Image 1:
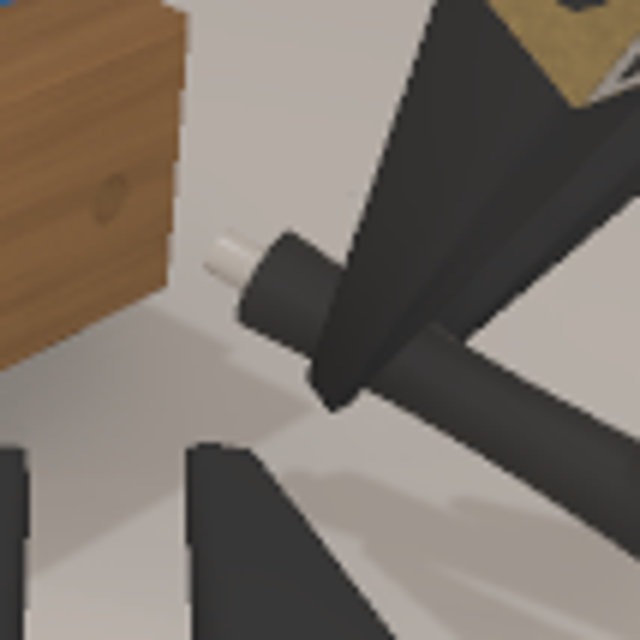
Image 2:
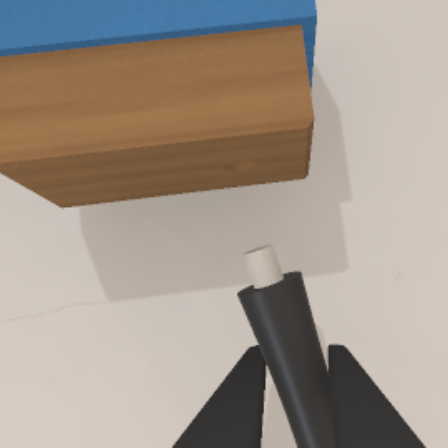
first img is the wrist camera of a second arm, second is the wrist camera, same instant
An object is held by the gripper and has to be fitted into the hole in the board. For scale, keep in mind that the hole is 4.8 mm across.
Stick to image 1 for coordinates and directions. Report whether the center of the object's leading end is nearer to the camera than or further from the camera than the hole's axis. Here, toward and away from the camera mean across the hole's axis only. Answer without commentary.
further

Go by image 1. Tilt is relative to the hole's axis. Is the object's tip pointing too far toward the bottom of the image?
No

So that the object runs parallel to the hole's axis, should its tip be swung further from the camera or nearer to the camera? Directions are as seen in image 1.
further

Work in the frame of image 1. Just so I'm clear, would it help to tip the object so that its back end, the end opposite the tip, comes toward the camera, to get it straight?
Yes
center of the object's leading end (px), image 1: (217, 249)
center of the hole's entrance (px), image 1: (110, 199)
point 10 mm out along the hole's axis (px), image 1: (193, 240)
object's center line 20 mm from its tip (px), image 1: (410, 362)
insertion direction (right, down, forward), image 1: [-0.76, -0.32, 0.57]
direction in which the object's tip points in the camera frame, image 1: [-0.83, -0.46, 0.31]
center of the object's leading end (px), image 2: (257, 249)
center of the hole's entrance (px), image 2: (240, 166)
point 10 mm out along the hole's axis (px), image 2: (248, 235)
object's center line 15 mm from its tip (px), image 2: (291, 349)
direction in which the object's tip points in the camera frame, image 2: [-0.31, -0.94, -0.11]
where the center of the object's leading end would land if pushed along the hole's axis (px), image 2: (247, 166)
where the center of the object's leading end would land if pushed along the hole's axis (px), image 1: (117, 200)
